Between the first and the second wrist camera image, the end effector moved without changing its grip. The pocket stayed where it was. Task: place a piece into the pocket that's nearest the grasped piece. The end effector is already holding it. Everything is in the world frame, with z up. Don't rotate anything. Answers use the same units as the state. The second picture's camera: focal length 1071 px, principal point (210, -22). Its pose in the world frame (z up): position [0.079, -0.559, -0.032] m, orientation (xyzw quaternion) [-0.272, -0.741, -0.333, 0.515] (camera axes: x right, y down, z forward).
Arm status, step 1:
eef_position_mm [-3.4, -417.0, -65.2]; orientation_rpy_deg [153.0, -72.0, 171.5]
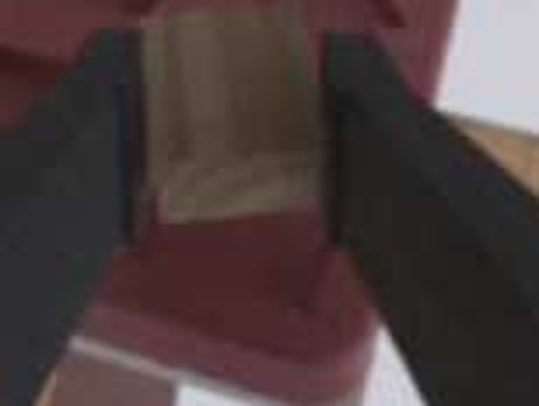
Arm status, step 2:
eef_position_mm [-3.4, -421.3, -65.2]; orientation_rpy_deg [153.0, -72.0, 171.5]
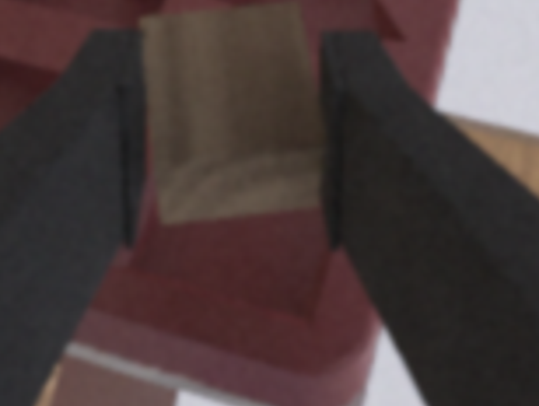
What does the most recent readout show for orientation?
[153.0, -72.0, 171.5]

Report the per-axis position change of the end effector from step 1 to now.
[0.0, -4.3, 0.0]

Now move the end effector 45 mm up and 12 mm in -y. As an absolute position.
[-3.4, -433.3, -20.2]
